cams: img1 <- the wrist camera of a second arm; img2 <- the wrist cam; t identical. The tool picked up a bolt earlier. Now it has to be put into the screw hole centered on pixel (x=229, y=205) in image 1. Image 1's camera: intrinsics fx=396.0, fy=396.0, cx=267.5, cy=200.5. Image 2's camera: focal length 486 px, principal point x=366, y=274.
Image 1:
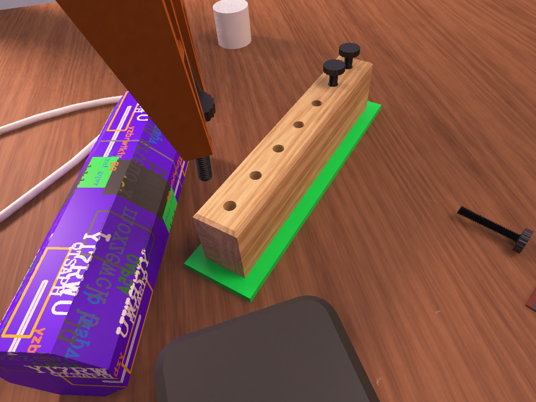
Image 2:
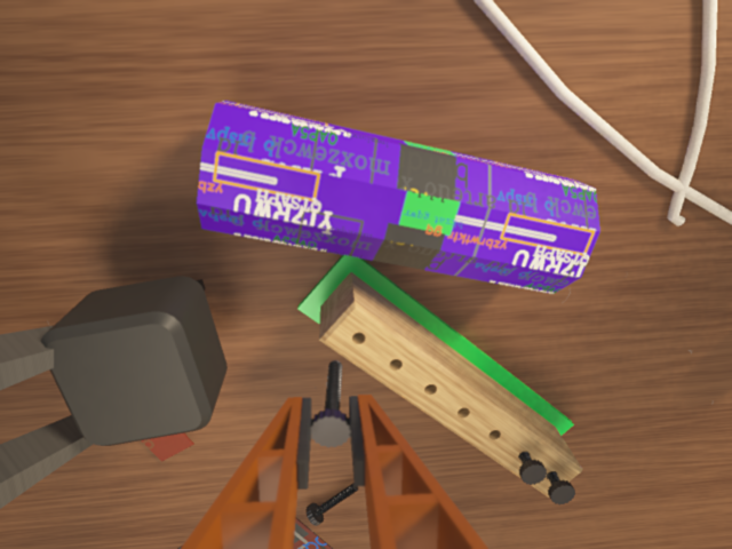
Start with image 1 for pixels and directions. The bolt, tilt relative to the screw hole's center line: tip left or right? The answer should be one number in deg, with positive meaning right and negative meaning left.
-4
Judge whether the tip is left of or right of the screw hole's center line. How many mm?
Left, 5.3 mm
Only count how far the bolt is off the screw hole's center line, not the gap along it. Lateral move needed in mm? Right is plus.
5.3 mm
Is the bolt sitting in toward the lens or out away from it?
in
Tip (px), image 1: x=205, y=176
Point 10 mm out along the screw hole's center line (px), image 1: x=225, y=185
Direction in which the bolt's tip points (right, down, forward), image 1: [-0.02, 0.62, 0.78]
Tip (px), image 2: x=335, y=365
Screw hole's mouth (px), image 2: x=358, y=338
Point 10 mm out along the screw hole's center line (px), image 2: x=360, y=354
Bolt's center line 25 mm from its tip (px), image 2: x=330, y=430
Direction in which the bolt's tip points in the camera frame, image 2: [-0.01, -0.44, 0.90]
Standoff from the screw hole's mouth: 22.9 mm
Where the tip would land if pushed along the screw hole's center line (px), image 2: x=334, y=326
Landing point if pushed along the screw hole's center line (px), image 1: x=217, y=226
